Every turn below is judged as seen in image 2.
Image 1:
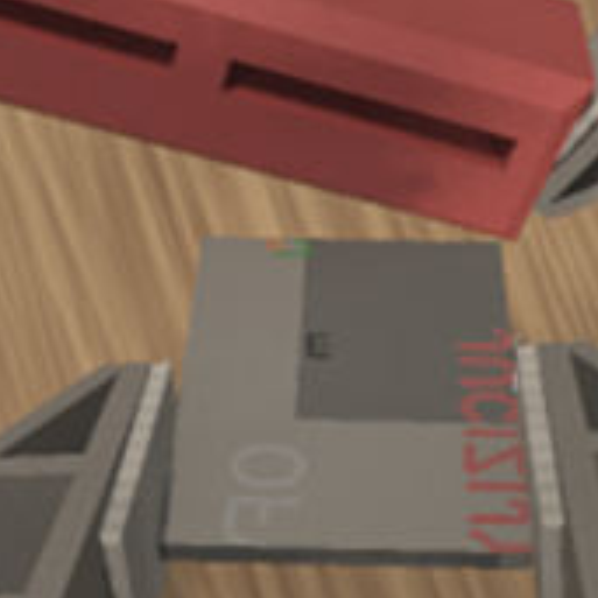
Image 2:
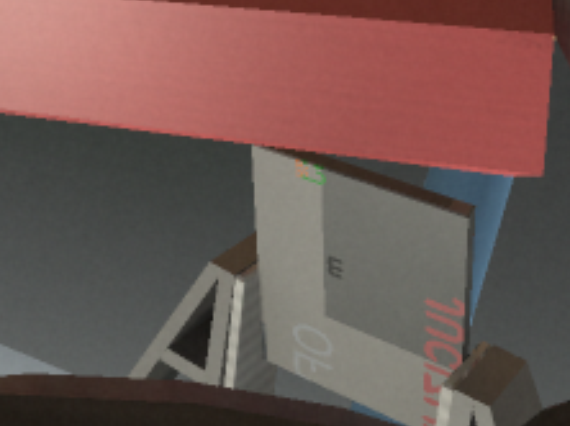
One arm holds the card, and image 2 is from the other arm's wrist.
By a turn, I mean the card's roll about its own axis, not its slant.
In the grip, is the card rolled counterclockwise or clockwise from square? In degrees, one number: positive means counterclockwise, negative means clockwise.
5

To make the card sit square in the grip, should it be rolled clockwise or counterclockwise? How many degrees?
clockwise, 5°
